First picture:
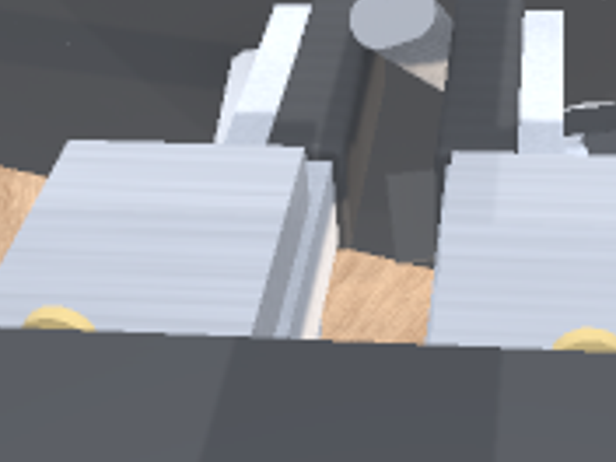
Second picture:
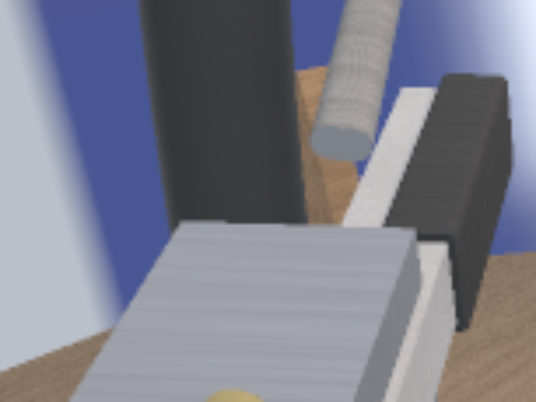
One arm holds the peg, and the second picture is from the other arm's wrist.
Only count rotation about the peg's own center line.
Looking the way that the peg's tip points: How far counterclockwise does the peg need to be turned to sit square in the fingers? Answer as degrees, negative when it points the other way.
-19
